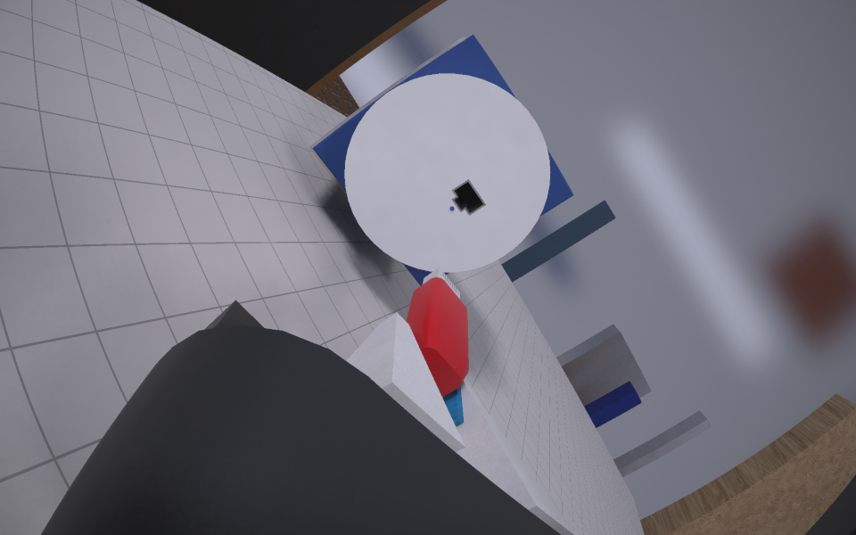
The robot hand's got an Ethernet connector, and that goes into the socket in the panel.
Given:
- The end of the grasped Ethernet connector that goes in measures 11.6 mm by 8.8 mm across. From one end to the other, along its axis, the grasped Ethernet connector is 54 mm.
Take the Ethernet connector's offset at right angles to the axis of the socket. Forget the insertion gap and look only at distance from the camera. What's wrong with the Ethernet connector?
Too far from the camera.

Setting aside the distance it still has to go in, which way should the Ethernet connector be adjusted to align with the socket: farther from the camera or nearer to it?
Nearer

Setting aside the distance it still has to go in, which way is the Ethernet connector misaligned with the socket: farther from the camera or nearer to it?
Farther

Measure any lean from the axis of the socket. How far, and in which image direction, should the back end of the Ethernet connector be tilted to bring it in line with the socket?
3° to the right

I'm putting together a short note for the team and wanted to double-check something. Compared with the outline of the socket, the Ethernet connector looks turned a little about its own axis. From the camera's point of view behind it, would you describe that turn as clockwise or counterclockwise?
Counterclockwise

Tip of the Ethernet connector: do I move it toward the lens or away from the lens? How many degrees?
Toward the lens, 6°

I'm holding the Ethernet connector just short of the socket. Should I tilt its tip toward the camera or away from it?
Toward the camera.

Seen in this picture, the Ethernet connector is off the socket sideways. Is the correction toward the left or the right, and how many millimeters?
Toward the right, 15 mm

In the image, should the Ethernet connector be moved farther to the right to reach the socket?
Yes
